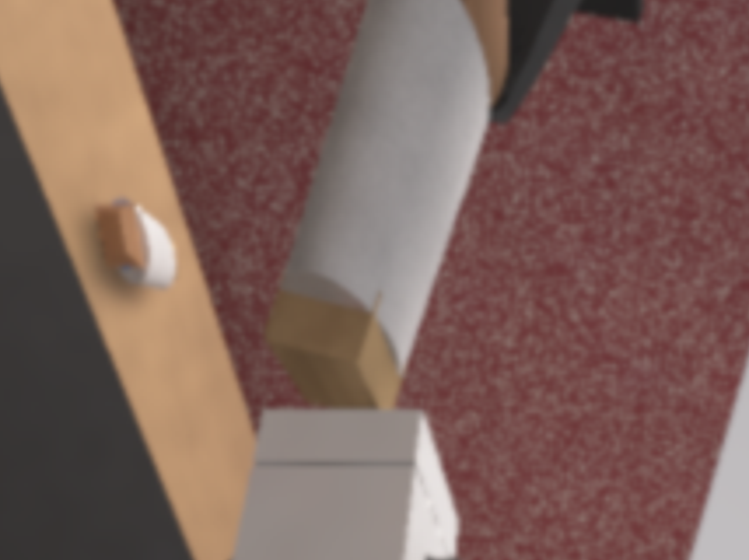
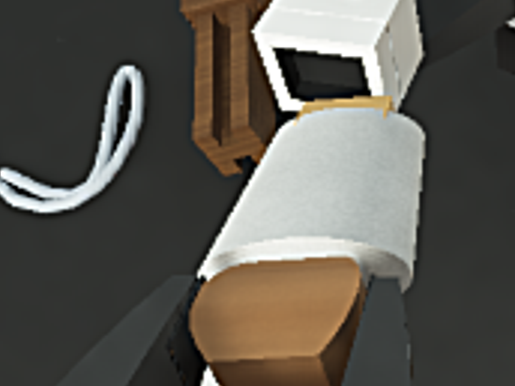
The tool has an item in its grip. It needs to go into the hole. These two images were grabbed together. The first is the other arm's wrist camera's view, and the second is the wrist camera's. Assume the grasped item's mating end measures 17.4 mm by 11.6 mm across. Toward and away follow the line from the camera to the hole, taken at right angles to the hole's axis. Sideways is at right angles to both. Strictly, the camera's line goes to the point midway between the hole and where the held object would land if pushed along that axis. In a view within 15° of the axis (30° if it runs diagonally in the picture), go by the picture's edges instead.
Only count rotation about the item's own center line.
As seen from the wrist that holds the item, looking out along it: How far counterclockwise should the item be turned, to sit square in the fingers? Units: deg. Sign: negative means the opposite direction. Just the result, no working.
-5
